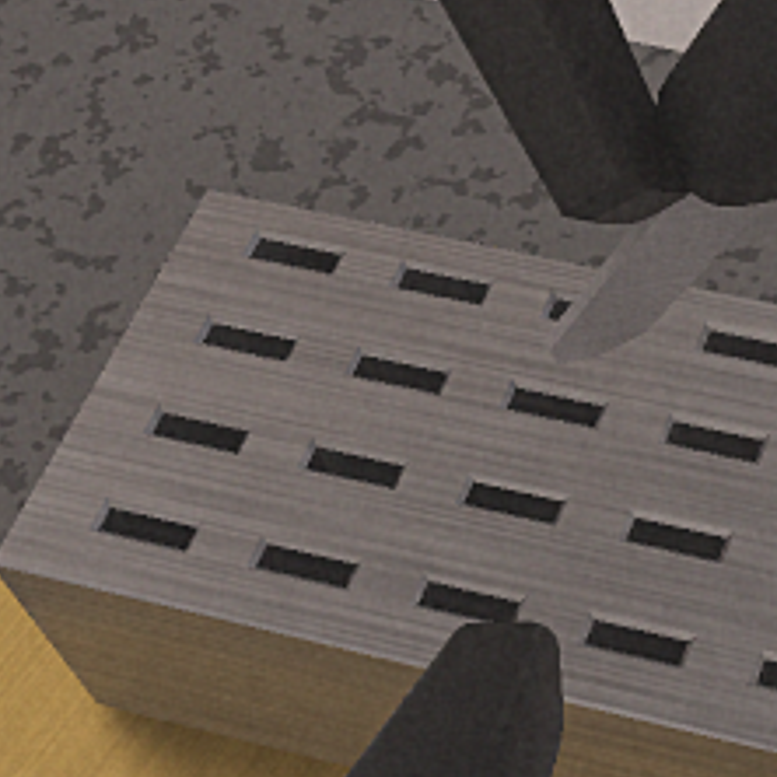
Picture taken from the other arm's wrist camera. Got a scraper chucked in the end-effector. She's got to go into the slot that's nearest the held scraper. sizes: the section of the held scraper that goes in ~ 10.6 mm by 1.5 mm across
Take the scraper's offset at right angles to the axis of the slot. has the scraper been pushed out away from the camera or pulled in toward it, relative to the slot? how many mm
pushed out away from the camera, 2.9 mm

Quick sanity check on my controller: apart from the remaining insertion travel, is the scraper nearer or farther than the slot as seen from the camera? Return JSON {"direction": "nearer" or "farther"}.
{"direction": "farther"}

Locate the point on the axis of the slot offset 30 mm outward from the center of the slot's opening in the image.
(601, 511)

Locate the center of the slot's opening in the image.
(635, 639)

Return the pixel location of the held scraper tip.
(576, 357)

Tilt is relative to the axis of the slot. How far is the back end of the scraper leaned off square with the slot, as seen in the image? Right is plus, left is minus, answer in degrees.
19°

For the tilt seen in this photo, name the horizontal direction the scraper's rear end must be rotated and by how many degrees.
Left, 19°

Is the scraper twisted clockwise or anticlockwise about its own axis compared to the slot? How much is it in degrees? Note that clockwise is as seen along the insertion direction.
38° anticlockwise

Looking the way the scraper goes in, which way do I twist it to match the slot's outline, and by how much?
Clockwise, 38°

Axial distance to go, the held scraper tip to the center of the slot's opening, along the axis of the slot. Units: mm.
54.9 mm

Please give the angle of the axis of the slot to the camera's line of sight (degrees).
30

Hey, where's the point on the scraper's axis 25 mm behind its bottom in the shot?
(643, 279)

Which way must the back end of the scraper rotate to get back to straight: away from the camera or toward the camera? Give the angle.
Away from the camera, 25°

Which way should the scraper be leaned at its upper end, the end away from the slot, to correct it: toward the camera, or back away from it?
Back away from it
